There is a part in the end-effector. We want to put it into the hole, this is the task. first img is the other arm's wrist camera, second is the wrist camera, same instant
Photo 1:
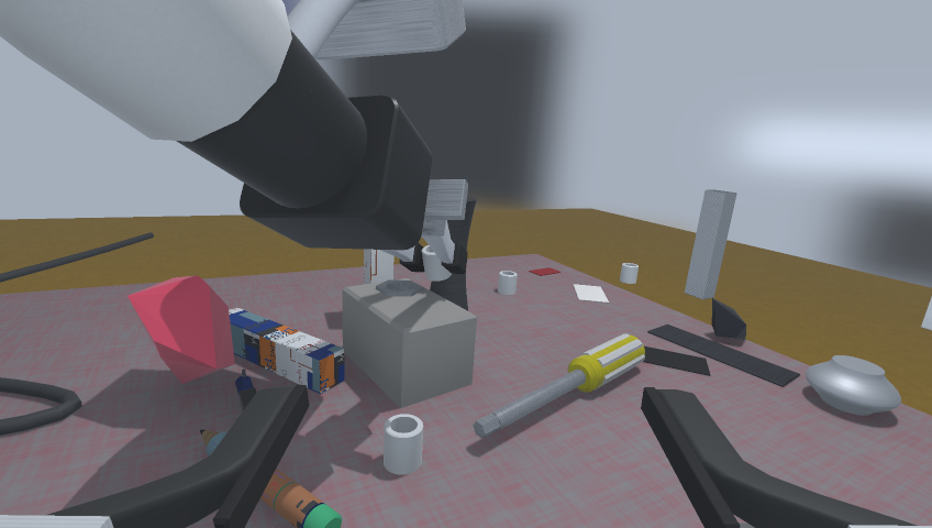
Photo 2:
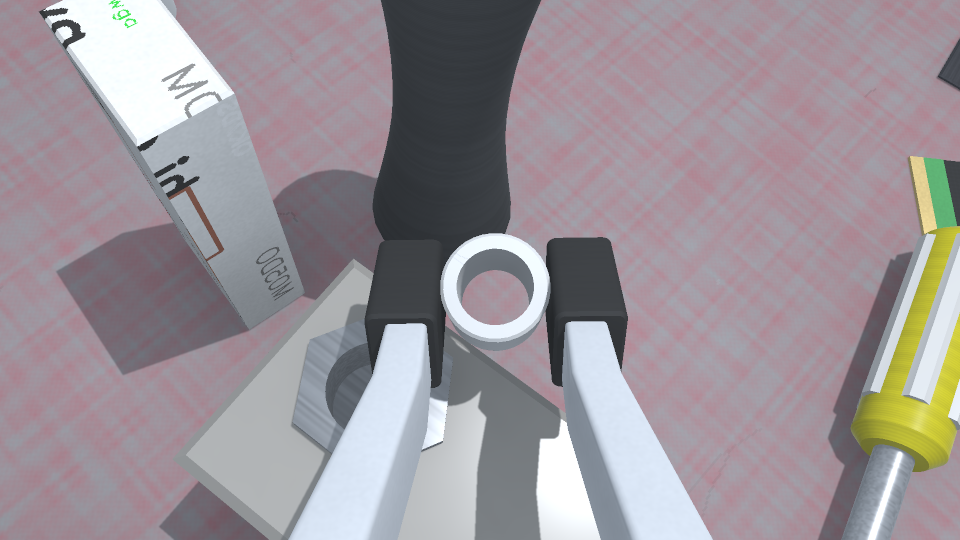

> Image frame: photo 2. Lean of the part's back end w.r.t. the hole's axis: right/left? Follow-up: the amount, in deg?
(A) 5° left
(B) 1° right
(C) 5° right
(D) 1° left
A

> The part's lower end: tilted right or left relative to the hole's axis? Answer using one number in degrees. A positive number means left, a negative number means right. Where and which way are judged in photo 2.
-5

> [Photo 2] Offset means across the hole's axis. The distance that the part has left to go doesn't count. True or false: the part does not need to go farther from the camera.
True

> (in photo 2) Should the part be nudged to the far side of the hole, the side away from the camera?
No

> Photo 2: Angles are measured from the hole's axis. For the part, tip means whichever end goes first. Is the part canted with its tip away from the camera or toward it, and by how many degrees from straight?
Tip away from the camera, 13°
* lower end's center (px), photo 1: [438, 274]
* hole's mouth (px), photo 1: [399, 286]
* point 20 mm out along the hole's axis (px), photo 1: [400, 255]
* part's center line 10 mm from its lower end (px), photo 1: [436, 260]
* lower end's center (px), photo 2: [495, 302]
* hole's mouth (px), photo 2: [375, 389]
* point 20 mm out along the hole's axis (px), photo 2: [369, 355]
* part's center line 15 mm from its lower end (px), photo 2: [495, 290]
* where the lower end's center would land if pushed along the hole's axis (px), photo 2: [491, 316]
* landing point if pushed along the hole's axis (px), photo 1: [438, 285]
